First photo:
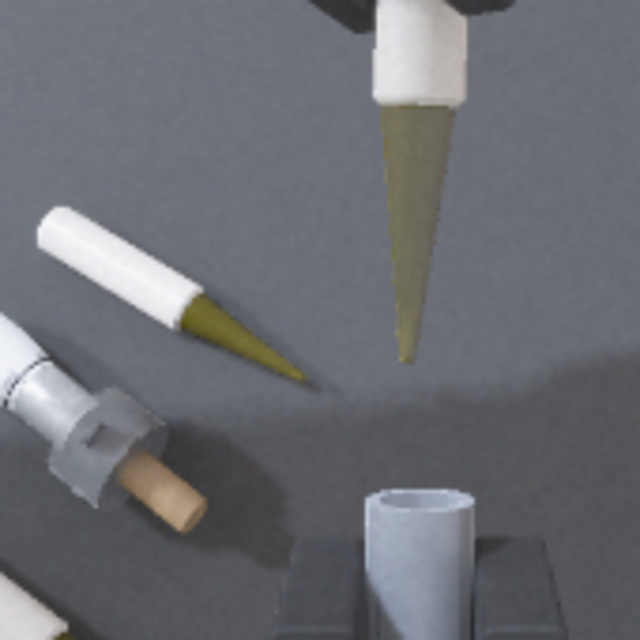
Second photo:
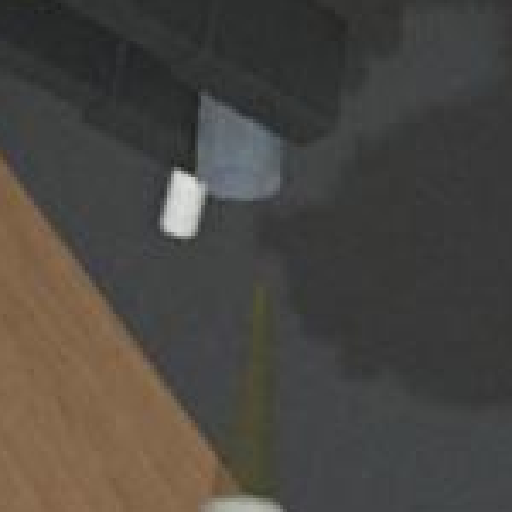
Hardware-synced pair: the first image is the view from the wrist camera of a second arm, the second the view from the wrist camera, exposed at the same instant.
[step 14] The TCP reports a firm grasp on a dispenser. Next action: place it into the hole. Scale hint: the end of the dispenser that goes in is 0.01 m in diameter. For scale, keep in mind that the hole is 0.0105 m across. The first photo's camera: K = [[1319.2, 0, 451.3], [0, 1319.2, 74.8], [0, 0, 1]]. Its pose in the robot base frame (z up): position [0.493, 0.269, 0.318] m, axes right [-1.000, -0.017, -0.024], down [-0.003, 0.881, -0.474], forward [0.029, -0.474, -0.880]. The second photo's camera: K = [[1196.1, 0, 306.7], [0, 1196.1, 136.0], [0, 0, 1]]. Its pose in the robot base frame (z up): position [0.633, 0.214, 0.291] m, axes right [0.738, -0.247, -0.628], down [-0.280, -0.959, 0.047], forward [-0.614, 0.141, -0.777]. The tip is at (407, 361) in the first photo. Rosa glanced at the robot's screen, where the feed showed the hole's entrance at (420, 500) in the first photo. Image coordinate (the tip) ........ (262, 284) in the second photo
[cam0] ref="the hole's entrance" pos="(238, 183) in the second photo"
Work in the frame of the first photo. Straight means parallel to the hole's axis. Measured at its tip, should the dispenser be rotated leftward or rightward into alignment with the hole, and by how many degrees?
Rightward, 2.0°

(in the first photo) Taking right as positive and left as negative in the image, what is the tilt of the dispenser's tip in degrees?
-2.0°

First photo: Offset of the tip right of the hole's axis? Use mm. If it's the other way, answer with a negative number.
-1.8

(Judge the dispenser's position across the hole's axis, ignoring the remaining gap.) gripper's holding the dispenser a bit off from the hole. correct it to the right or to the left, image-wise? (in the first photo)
to the right

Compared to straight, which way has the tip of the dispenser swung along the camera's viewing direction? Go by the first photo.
Away from the camera

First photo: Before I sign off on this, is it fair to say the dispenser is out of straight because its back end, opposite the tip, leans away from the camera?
No

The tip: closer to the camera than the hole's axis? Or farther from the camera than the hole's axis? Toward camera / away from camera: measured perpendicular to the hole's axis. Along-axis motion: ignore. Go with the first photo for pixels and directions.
Farther

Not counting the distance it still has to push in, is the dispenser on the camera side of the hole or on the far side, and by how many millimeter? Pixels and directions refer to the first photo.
On the far side, 4.3 mm.
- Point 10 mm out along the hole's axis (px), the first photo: (420, 419)
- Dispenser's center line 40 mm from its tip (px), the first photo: (420, 58)
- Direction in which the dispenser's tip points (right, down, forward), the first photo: [-0.04, 1.00, -0.06]
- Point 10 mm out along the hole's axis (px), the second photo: (236, 240)
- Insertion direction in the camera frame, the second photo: [0.01, -0.90, 0.43]
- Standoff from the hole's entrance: 16.8 mm
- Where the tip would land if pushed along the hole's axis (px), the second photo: (265, 187)
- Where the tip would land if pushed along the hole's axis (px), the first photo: (406, 492)
